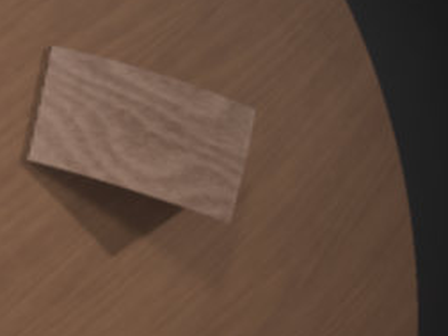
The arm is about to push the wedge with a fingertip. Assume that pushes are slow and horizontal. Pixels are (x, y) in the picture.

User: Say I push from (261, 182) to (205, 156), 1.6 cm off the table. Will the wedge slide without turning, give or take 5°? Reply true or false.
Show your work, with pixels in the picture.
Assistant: In the picture, it goes mostly left.
The center of mass is at (162, 139).
The push's line passes through the center of mass.
Pushing left, through the center of mass, slides it with almost no turn.
Answer: true
